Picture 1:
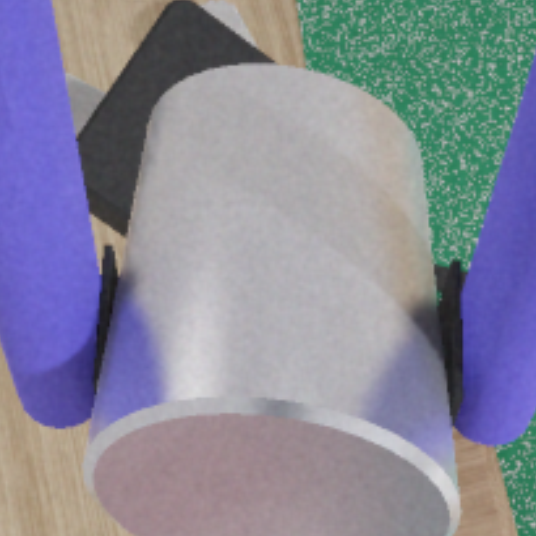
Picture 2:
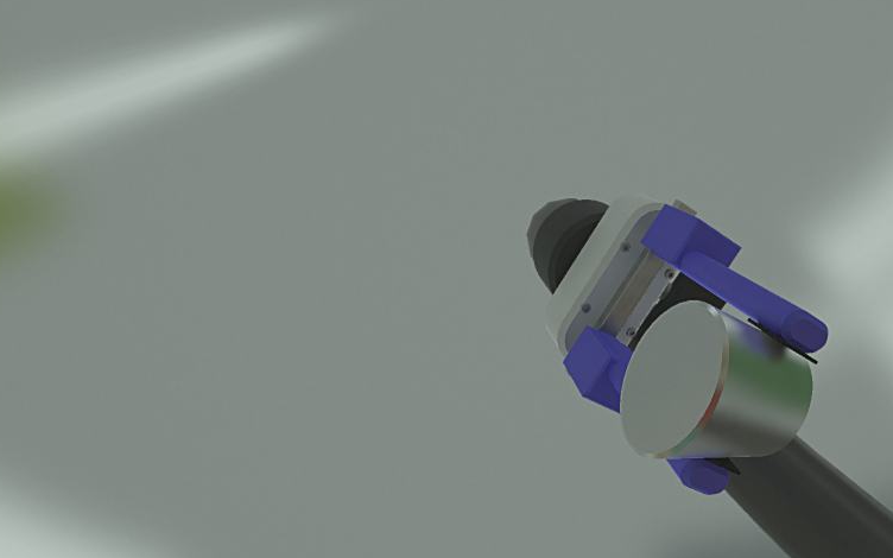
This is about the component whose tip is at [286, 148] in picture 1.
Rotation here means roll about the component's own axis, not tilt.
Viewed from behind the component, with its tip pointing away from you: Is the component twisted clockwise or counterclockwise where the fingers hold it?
Clockwise

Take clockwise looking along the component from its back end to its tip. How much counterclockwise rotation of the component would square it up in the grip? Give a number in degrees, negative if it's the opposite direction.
9.2

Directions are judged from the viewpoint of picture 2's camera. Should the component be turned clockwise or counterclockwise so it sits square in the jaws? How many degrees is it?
Clockwise, 9.2 deg
